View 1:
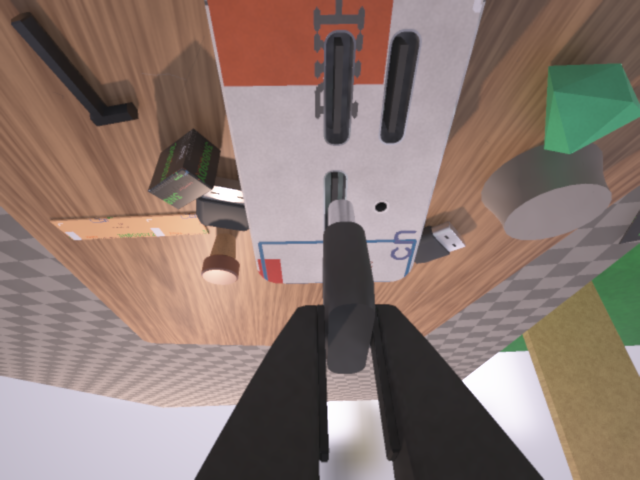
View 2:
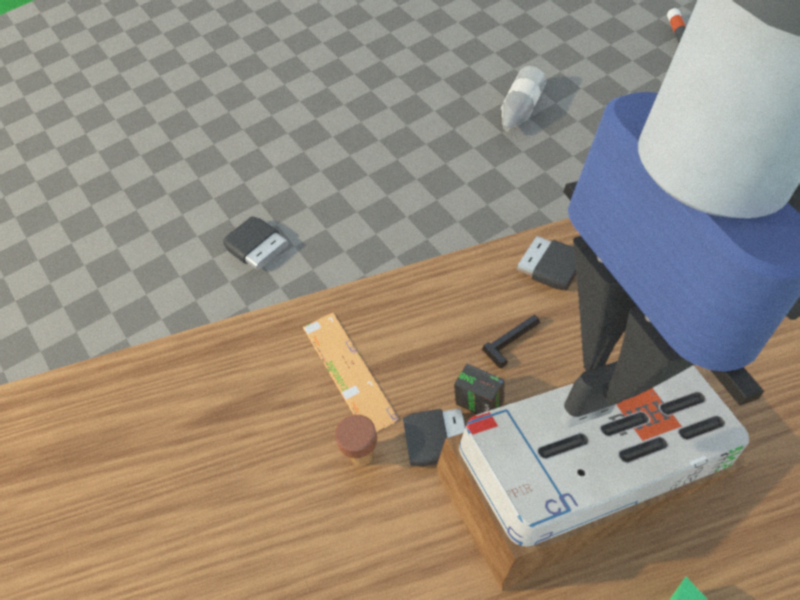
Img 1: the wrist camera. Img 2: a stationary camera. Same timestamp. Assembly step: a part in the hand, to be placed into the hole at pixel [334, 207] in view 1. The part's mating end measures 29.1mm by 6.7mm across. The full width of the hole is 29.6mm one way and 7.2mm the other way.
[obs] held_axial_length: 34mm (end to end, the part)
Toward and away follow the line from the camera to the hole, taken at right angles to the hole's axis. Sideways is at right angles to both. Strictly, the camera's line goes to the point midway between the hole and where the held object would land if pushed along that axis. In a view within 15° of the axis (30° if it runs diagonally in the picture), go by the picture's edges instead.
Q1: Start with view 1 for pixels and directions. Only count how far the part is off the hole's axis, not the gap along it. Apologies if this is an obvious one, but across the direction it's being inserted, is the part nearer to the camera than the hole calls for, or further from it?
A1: nearer
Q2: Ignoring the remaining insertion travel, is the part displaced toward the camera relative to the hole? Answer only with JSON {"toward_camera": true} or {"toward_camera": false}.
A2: {"toward_camera": true}
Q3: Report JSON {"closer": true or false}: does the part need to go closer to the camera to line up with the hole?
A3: {"closer": false}
